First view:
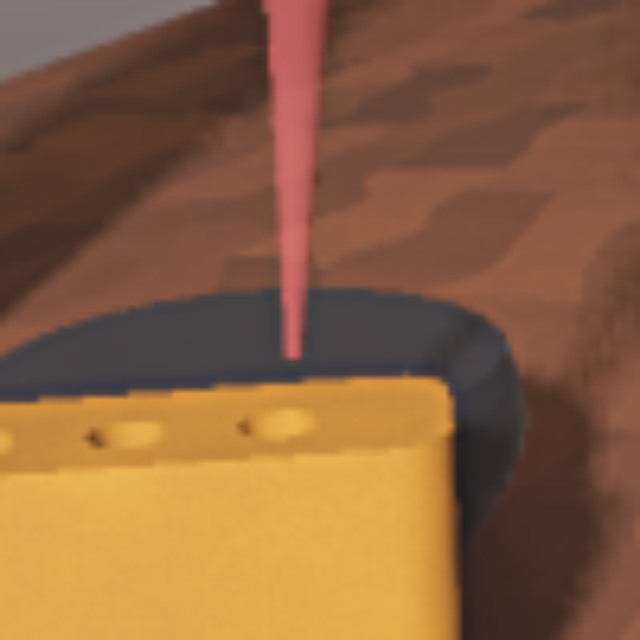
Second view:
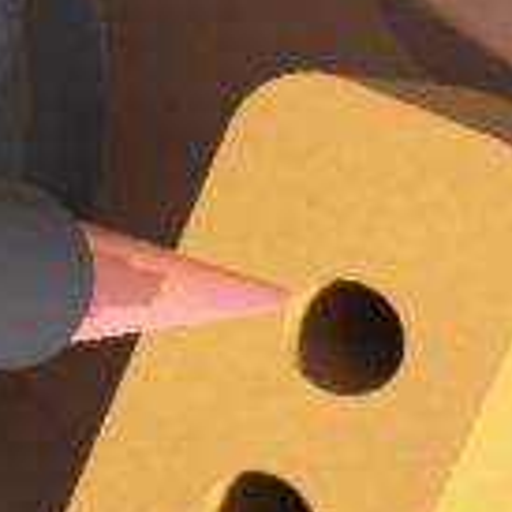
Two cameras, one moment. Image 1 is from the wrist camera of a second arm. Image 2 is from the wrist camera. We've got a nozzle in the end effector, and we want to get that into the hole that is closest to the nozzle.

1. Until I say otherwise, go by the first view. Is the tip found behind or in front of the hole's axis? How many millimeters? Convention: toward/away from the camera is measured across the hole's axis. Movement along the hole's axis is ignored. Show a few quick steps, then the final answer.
The first view: tip at (293, 357), hole at (279, 424)
The second view: tip at (279, 297), hole at (343, 337)
Let g be the gap along the axis, d the offset away from the first view's camera, and s the offset to the right in the first view
s ≈ 2.3 mm
In the first view it looks 7.7 mm out along the axis: 0.95 g + 0.32 d = 7.7
In the second view it looks 3.6 mm out along the axis: 0.28 g + 0.74 d - 0.61 s = 3.6
Solving: g = 6.7 mm, d = 4.2 mm
Final answer: 4.2 mm behind

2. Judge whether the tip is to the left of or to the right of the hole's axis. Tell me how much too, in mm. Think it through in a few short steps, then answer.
Tip at (293, 357), hole at (279, 424)
Gap along the axis ≈ 6.7 mm
Pushed straight in, it lands at (297, 411)
Its miss has a component of 19.1 px to the right
Scale that way ≈ 8.42 px/mm
Offset = 19.1 / 8.42 = 2.3 mm
Final answer: 2.3 mm right

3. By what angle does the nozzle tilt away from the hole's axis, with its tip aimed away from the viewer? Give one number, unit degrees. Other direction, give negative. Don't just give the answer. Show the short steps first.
If it were straight, the nozzle would be seen about 73° from end-on
It's seen about 74° from end-on
Its tail end leans 74 - 73 = 1° away from the viewer, so its tip points toward the viewer
Final answer: -1

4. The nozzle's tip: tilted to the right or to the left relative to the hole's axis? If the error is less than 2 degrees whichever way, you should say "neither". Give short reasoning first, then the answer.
Tip at (293, 357)
30 mm back along its center line: (297, 96)
If it were straight, that would be at (274, 98)
The difference has a component of 22.8 px to the right
At about 8.96 px/mm, that's 22.8 / 8.96 = 2.5 mm
Its tail end leans asin(2.5 / 30) = 5° that way, so its tip points to the left
Final answer: left
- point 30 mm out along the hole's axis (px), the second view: (224, 370)
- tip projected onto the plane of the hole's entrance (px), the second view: (303, 292)

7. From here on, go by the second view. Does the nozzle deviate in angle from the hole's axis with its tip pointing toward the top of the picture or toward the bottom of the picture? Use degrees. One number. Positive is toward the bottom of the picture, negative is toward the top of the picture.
+4

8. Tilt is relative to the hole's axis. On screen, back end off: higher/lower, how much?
Higher, 4°
